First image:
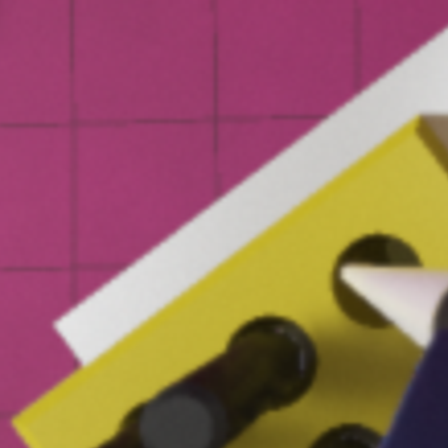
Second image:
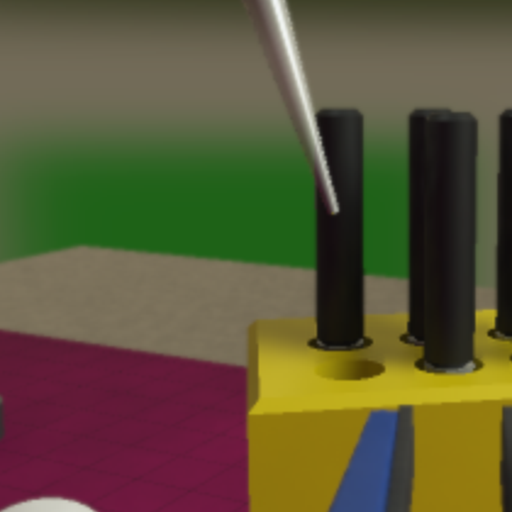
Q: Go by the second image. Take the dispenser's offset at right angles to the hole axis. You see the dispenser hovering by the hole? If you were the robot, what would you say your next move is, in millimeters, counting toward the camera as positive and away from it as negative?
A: -2 mm
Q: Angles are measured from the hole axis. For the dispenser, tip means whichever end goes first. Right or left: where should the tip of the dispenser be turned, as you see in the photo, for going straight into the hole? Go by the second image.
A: left
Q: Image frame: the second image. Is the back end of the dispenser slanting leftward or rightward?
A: It slants leftward.
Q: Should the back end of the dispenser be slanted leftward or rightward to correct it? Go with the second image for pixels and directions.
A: It should be slanted rightward.
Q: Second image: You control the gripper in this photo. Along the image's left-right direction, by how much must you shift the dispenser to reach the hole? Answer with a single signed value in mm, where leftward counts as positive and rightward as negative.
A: -2 mm
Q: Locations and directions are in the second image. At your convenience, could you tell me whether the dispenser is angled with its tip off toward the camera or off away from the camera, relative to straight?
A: Toward
